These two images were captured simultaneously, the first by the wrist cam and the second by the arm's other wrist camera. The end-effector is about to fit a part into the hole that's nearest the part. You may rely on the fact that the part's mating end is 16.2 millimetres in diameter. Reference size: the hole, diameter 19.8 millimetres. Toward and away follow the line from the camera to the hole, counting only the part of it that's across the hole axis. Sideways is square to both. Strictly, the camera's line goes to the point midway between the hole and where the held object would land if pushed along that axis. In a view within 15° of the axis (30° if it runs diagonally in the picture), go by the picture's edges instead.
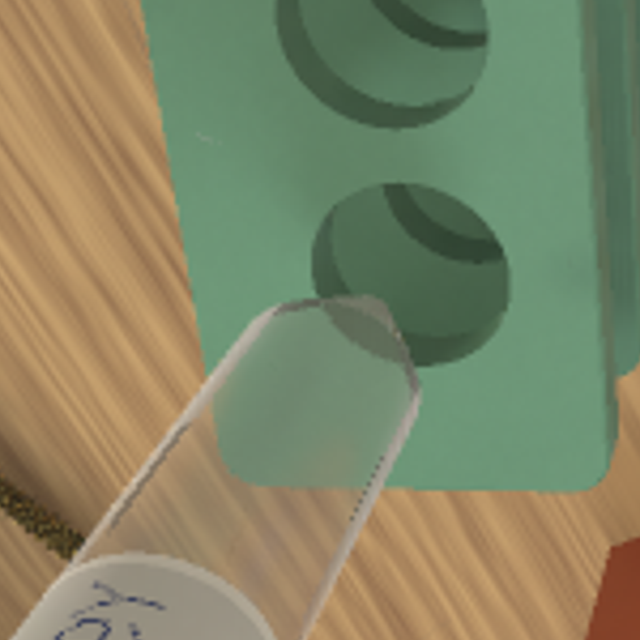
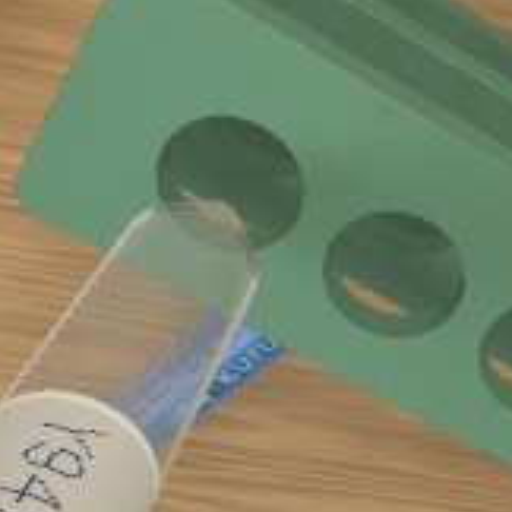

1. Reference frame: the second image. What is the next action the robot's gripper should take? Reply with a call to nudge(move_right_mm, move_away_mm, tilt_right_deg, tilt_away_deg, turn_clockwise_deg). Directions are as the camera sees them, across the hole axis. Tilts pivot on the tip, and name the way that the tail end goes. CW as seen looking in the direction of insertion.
nudge(-0.7, 1.2, 0, 0, 0)
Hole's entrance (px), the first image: (411, 276)
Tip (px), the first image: (368, 315)
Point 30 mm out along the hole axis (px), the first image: (324, 415)
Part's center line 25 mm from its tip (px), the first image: (290, 442)
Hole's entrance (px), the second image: (230, 185)
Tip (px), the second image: (219, 214)
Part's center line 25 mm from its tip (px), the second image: (162, 308)
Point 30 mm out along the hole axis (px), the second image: (168, 288)
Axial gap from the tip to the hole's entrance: 10.9 mm
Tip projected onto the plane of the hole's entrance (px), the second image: (239, 181)
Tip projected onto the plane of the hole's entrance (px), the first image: (397, 270)
